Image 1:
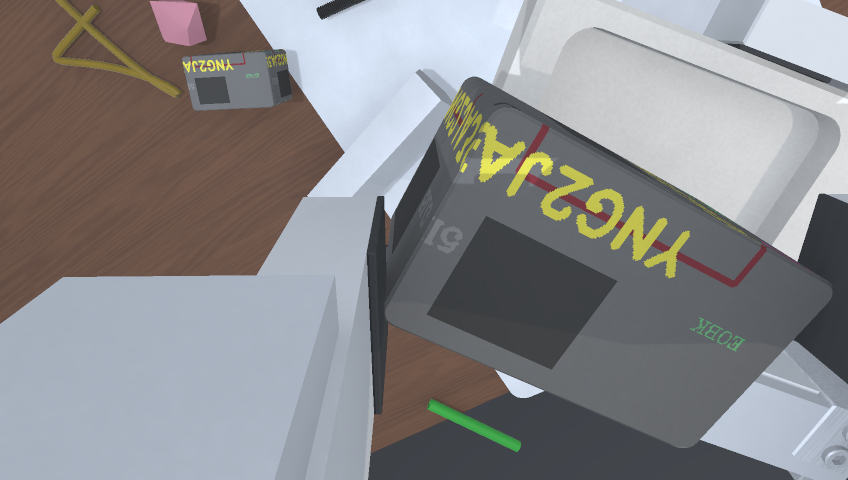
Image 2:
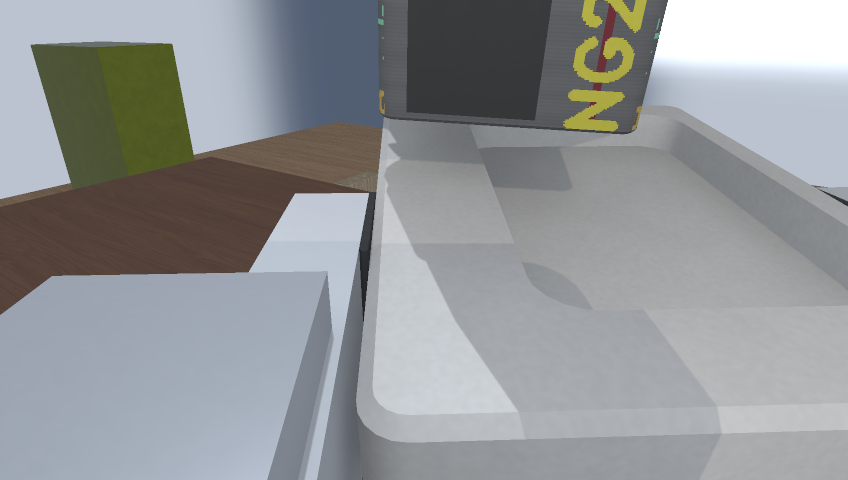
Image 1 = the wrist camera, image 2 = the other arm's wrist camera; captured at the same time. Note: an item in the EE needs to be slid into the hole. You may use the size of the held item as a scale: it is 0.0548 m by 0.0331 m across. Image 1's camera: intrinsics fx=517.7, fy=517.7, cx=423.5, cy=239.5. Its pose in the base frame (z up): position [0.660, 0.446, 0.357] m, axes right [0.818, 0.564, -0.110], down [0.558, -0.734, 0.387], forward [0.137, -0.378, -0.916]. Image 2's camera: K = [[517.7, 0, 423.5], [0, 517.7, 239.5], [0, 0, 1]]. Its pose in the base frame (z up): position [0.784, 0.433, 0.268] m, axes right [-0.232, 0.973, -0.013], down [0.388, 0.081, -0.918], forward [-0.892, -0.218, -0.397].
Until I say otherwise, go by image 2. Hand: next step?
Twist the item 9° counterclockwise, as seen from its rear end. Move the item 21 mm right and 17 mm towards the camera. Then guide it straight in.
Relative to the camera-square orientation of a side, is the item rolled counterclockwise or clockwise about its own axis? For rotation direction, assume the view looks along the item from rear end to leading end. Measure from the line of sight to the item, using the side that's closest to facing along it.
Counterclockwise
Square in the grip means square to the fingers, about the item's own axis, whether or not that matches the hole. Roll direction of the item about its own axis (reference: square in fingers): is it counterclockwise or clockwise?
Clockwise
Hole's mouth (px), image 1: (667,168)
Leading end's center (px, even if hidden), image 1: (547,215)
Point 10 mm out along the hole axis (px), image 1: (689,183)
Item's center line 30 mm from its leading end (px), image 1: (596,286)
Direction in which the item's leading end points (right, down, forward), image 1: [-0.02, -0.39, 0.92]
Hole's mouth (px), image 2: (628,176)
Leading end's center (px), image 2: (501,77)
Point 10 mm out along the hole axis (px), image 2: (643,106)
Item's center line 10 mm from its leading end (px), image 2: (508,14)
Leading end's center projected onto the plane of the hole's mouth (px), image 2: (498,128)
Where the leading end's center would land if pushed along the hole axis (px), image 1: (538,199)
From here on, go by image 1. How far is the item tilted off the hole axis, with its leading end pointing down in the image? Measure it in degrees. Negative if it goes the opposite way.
1
